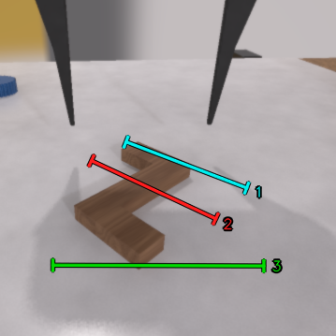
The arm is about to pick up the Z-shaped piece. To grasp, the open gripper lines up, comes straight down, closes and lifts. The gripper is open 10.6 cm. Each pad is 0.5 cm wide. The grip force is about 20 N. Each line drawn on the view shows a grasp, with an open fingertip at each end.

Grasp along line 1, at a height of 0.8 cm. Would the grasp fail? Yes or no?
Yes
